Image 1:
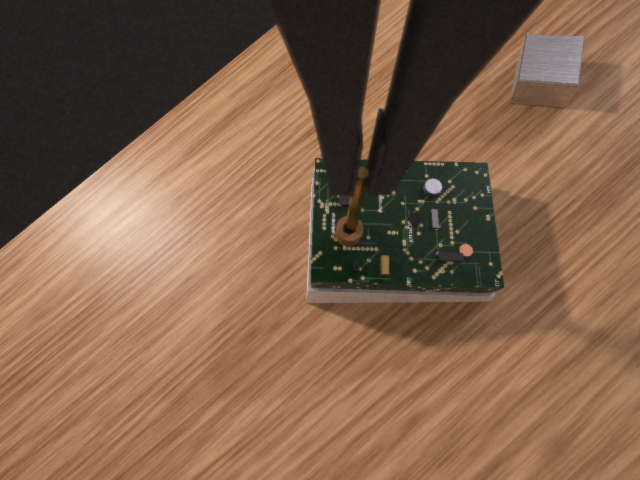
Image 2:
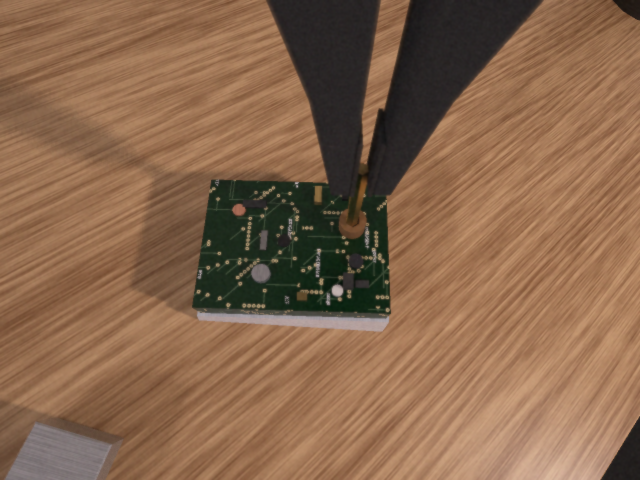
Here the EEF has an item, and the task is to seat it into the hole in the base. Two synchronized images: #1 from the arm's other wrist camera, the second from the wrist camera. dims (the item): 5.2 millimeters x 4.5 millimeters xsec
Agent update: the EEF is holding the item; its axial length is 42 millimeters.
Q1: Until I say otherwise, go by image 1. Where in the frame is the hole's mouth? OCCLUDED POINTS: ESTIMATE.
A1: (349, 228)
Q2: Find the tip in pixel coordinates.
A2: (351, 224)
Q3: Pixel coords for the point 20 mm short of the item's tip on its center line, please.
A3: (355, 203)
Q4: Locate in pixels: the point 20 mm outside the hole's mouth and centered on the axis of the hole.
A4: (353, 208)
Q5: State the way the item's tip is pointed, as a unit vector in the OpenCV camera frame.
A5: [0.00, 0.35, 0.94]
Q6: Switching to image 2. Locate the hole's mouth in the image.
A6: (353, 220)
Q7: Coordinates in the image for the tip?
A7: (351, 221)
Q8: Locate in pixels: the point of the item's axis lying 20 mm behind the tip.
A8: (355, 200)
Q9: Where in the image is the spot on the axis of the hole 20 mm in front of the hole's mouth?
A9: (357, 198)
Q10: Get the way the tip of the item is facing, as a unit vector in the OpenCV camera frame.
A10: [0.00, 0.35, 0.94]
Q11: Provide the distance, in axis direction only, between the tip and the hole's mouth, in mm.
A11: 1.2
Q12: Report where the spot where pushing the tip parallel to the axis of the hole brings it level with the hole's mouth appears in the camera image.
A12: (351, 222)
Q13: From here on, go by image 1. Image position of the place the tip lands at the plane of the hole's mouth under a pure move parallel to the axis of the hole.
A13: (351, 225)
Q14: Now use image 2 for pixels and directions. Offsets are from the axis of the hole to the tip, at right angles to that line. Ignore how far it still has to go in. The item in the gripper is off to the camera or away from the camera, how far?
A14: To the camera, 1.2 mm.
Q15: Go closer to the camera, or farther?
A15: Farther.
